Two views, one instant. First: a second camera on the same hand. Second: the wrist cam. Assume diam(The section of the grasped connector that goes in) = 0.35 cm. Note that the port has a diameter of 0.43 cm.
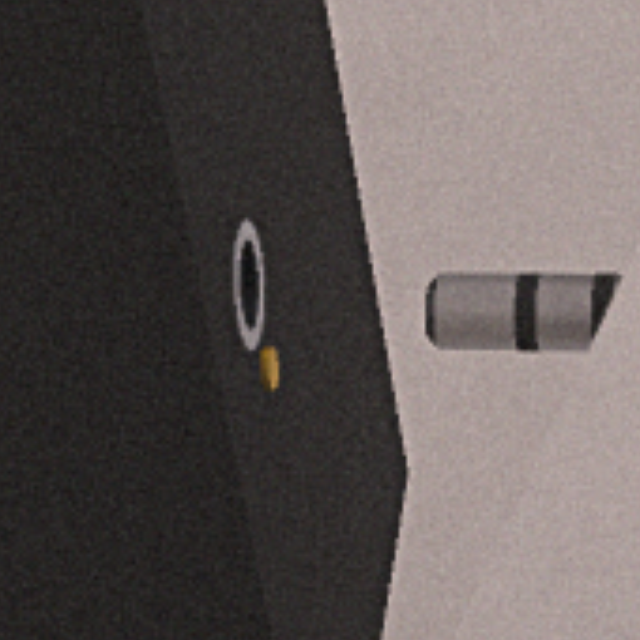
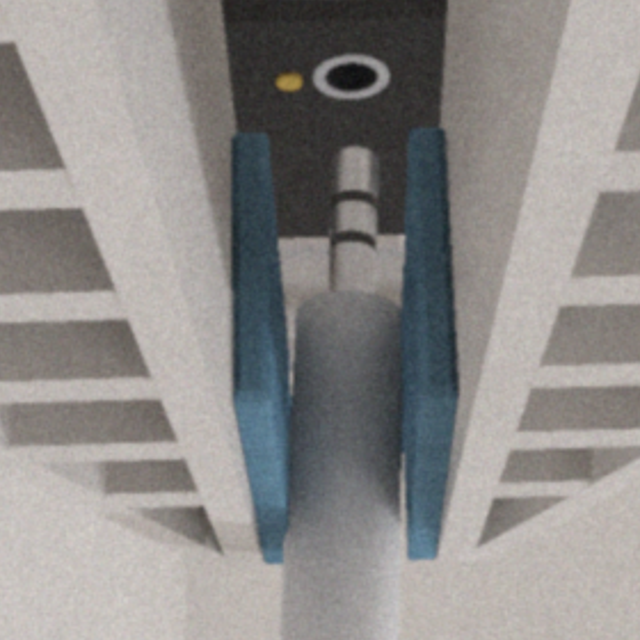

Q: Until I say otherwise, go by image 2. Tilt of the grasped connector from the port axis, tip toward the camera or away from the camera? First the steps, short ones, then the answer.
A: Tip at (355, 155)
30 mm back along its center line: (342, 522)
If it were straight, that would be at (367, 530)
The difference has a component of 7.8 px toward the camera
At about 4.48 px/mm, that's 7.8 / 4.48 = 1.7 mm
Its tail end leans asin(1.7 / 30) = 3° that way, so its tip points away from the camera
Final answer: away
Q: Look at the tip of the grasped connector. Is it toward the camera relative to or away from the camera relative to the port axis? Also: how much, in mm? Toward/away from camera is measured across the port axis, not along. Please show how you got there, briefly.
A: Image 2: tip at (355, 155), port at (351, 77)
Image 1: tip at (429, 310), port at (248, 284)
Let g be the gap along the axis, d the offset away from image 2's camera, and s the offset to the right in image 2
s ≈ 0.2 mm
In image 2 it looks 5.8 mm out along the axis: 0.83 g + 0.55 d = 5.8
In image 1 it looks 1.7 mm across the axis (down is positive): -0.59 d - 0.81 s = 1.7
Solving: g = 9.1 mm, d = -3.2 mm
Final answer: toward, 3.2 mm
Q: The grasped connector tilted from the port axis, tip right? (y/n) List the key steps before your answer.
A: Tip at (355, 155)
30 mm back along its center line: (342, 522)
If it were straight, that would be at (367, 530)
The difference has a component of 24.7 px left
At about 14.43 px/mm, that's 24.7 / 14.43 = 1.7 mm
Its tail end leans asin(1.7 / 30) = 3° that way, so its tip points right
Final answer: yes
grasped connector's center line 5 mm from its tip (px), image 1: (536, 312)
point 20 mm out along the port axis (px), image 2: (358, 304)
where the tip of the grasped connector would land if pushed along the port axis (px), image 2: (352, 53)
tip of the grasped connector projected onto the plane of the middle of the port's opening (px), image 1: (237, 323)
